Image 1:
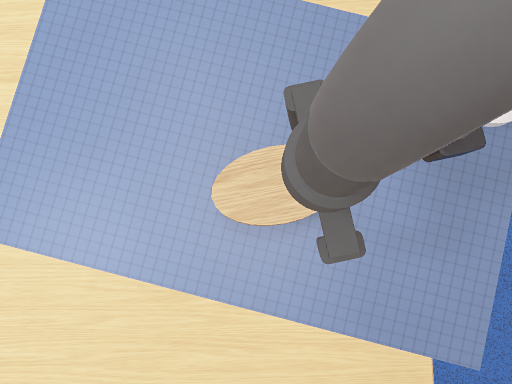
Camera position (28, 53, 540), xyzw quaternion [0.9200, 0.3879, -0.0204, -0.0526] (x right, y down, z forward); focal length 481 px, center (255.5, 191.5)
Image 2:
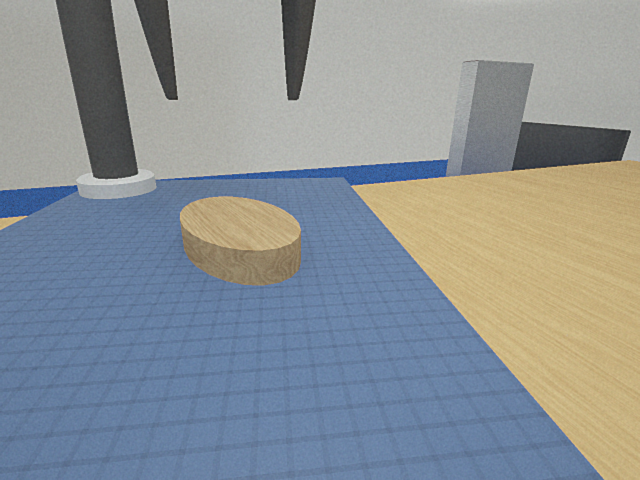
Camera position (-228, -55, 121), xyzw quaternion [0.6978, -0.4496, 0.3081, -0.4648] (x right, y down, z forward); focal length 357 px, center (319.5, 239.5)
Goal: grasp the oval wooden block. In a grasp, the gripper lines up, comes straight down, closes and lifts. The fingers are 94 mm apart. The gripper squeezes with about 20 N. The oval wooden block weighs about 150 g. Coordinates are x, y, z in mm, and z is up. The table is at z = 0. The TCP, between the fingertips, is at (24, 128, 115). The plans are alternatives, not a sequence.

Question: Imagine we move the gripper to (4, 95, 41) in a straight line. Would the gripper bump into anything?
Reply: No

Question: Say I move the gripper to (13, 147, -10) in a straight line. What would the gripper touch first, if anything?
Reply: The table

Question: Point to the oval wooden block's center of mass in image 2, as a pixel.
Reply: (238, 232)

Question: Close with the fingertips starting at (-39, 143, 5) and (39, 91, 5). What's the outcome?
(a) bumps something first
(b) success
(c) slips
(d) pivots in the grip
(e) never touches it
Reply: b

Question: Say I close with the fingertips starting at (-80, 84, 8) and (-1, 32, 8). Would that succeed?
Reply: No

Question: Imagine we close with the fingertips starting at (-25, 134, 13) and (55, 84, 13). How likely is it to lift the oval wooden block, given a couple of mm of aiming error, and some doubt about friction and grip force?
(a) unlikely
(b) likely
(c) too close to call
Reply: a

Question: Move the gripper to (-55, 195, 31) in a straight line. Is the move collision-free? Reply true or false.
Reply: true

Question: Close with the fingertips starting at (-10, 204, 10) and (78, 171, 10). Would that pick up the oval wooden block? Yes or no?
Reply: No

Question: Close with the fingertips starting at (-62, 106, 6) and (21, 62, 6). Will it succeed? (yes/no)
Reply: yes

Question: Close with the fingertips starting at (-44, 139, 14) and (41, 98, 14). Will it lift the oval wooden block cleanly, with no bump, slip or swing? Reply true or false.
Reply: true
